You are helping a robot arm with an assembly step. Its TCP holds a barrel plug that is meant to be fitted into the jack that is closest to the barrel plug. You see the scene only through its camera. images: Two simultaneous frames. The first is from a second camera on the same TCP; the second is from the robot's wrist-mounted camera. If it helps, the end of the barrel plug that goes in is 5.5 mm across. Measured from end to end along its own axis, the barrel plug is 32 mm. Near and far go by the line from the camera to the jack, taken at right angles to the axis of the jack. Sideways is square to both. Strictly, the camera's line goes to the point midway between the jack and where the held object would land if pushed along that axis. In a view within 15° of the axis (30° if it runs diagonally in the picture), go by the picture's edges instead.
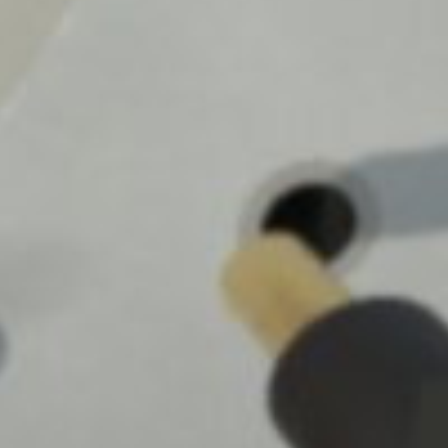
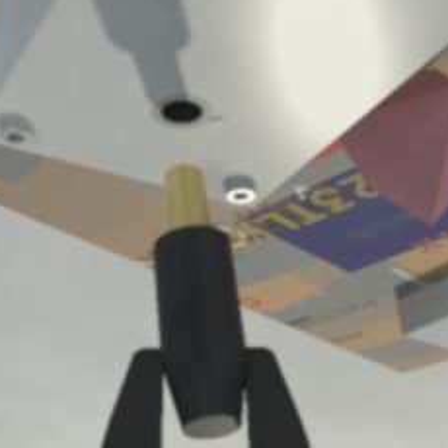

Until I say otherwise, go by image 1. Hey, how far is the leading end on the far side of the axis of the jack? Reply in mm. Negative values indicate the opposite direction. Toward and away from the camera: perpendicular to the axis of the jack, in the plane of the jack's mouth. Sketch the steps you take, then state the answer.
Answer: Image 1: leading end at (259, 269), jack at (308, 226)
Image 2: leading end at (183, 171), jack at (181, 112)
Let g be the gap along the axis, d the offset away from image 1's camera, and s the offset downward in image 1
s ≈ 3.7 mm
In image 1 it looks -0.1 mm out along the axis: 0.56 g + 0.83 d - 0.02 s = -0.1
In image 2 it looks 8.0 mm out along the axis: 0.84 g - 0.41 d + 0.36 s = 8.0
Solving: g = 6.0 mm, d = -4.1 mm
Answer: -4.1
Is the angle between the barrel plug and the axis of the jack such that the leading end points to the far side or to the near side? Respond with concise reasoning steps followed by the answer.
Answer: Leading end at (259, 269)
10 mm back along its center line: (352, 369)
If it were straight, that would be at (342, 353)
The difference has a component of 19.5 px to the far side
At about 17.19 px/mm, that's 19.5 / 17.19 = 1.1 mm
Its back end leans asin(1.1 / 10) = 6° that way, so its leading end points to the near side
Answer: near side
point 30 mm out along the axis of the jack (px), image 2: (182, 341)
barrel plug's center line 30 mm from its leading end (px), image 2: (209, 407)
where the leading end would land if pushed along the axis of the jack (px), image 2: (183, 133)
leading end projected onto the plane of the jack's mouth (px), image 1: (216, 226)
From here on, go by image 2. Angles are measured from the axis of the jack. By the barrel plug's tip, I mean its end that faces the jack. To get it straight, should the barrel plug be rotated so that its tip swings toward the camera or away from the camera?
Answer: Toward the camera
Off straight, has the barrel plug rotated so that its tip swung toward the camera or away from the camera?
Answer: Away from the camera
